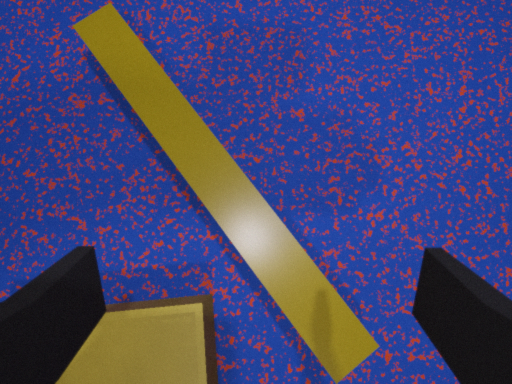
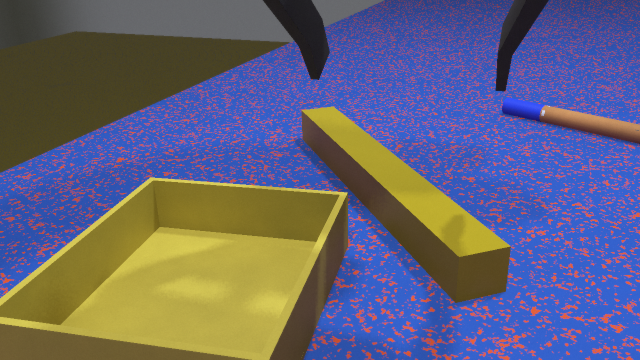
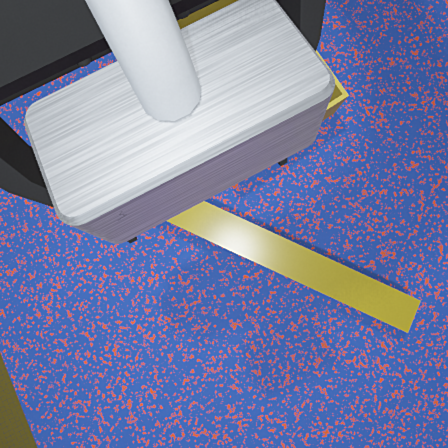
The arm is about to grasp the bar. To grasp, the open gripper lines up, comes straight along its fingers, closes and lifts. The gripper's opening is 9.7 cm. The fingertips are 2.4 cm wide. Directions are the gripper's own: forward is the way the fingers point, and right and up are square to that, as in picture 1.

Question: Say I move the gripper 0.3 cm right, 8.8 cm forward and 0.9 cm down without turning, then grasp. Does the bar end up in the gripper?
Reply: No

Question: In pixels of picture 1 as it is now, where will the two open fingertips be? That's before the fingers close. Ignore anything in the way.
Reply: [182, 204] and [345, 205]

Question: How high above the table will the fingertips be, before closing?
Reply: 2.5 cm

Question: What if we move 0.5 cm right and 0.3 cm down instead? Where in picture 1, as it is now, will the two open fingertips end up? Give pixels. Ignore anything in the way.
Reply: [117, 289] and [431, 291]

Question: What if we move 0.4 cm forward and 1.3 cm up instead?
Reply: [99, 237] and [417, 238]

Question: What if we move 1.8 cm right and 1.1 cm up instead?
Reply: [155, 247] and [486, 249]

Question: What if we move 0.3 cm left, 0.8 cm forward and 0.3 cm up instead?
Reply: [101, 257] and [397, 259]

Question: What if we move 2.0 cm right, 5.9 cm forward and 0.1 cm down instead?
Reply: [201, 211] and [399, 212]

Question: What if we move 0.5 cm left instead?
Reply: [84, 279] and [401, 281]
